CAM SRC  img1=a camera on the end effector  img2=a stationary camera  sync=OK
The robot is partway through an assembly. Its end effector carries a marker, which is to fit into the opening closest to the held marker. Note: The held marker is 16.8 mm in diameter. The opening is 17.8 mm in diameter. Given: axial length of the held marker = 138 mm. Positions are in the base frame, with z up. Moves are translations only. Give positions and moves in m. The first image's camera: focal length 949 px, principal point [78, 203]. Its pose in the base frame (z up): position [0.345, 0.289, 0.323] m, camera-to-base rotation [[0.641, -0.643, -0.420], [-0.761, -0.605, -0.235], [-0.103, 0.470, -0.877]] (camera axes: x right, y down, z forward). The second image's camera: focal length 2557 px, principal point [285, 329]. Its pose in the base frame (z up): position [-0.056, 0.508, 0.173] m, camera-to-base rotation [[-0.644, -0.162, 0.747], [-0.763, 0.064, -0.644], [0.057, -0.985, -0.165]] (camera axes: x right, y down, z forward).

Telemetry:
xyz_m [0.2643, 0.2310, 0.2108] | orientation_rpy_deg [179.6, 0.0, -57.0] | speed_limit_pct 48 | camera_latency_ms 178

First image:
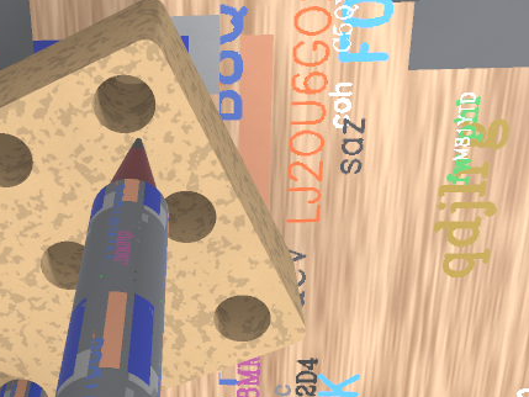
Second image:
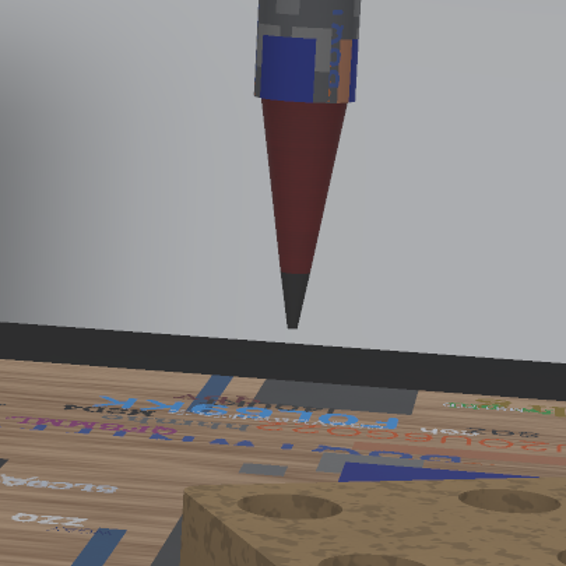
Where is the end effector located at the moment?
[0.2643, 0.2310, 0.2108]

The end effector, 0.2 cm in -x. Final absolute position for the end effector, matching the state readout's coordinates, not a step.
[0.2623, 0.2310, 0.2108]
